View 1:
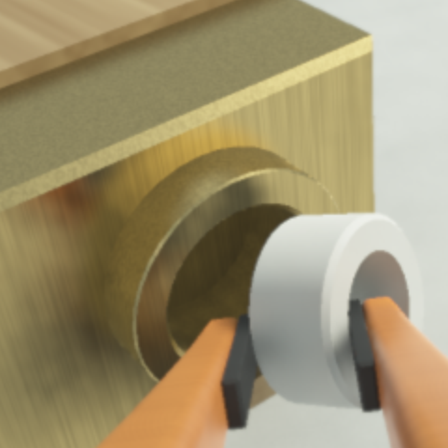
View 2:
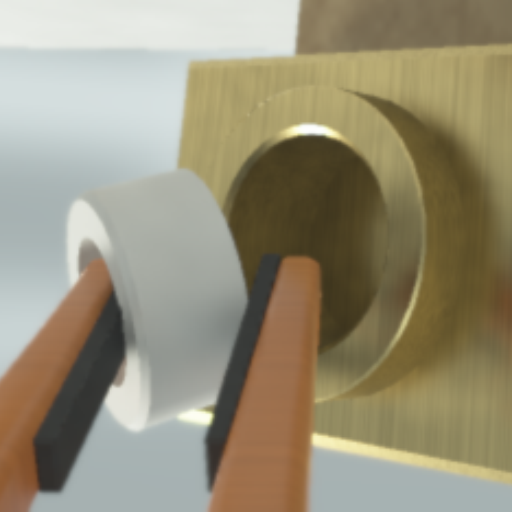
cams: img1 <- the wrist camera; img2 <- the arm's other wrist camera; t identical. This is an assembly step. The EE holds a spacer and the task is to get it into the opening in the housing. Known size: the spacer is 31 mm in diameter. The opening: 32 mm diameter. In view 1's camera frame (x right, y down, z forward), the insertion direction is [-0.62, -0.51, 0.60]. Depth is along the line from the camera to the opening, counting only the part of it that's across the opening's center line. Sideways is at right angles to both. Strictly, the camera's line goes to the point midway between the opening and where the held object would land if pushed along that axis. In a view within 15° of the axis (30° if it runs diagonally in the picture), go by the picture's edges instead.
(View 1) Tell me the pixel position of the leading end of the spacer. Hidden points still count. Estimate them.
(306, 310)
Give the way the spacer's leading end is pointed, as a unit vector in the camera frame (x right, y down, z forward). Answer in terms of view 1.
[-0.83, -0.04, 0.56]
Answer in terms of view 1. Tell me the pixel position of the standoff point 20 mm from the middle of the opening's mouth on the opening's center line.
(315, 345)
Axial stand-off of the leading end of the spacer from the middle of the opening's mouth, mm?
17.7 mm
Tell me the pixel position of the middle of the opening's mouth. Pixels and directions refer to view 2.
(298, 239)
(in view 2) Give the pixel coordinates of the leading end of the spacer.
(203, 281)
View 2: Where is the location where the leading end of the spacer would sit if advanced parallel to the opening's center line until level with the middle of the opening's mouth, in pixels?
(292, 281)
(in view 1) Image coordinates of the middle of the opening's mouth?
(246, 289)
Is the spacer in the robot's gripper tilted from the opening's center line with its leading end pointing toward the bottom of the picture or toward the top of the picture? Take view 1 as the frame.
down
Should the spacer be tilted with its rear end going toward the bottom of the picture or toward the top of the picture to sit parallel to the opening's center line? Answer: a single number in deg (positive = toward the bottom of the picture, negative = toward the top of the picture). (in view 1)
30
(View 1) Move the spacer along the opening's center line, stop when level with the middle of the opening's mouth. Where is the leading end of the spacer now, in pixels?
(244, 261)
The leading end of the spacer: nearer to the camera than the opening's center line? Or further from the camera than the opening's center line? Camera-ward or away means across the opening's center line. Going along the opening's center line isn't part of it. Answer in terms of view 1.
nearer
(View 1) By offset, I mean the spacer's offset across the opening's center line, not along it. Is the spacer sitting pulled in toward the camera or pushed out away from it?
Pulled in toward the camera, 5.0 mm.
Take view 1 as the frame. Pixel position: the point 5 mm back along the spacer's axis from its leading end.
(332, 310)
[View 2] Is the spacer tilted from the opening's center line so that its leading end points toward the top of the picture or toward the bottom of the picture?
up
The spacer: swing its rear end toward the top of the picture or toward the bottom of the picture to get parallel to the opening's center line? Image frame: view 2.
up
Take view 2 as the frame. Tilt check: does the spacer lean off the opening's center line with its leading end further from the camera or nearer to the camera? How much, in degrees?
25° nearer
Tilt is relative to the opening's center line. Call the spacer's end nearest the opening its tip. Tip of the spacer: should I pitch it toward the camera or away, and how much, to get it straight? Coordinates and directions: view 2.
Away, 25°
